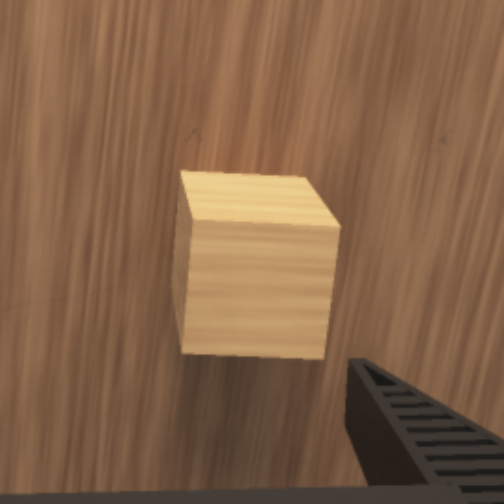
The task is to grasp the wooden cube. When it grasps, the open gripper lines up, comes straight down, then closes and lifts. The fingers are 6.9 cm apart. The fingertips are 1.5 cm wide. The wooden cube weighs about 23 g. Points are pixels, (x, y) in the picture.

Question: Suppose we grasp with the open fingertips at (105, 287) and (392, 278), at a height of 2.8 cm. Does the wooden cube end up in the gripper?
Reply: Yes
